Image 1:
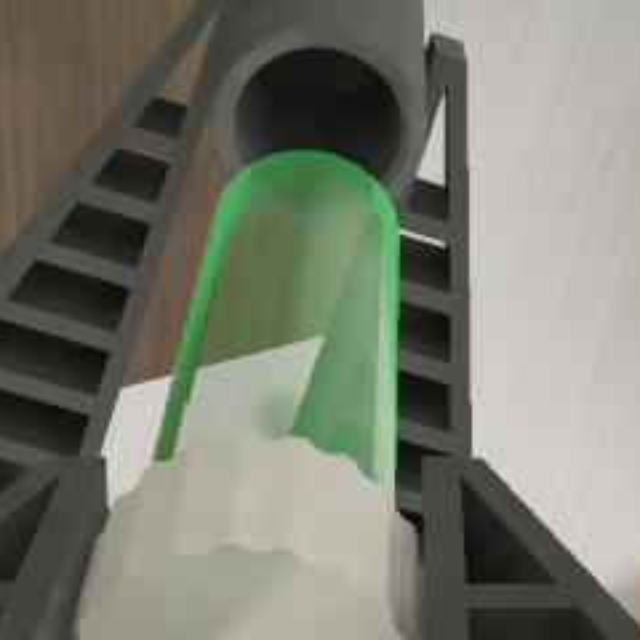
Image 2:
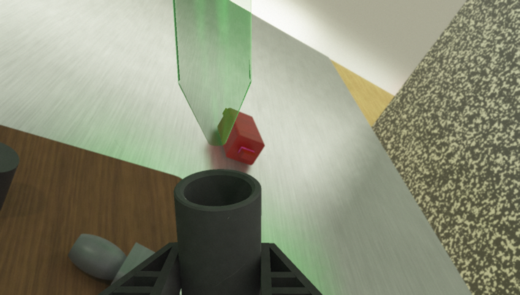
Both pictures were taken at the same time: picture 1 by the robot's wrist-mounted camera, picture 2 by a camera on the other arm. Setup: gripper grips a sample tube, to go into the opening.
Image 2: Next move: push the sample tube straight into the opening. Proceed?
Yes. It's lined up and straight, so guide it straight in.
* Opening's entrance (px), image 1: (317, 130)
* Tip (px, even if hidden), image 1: (313, 175)
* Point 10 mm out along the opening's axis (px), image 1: (312, 168)
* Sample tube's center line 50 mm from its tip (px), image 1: (275, 457)
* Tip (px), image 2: (217, 142)
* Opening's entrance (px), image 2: (217, 187)
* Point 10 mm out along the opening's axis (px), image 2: (216, 148)
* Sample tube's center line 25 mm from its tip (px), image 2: (213, 29)
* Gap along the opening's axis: 1.14 cm
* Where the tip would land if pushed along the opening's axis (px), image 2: (218, 187)
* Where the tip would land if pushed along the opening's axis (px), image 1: (319, 131)
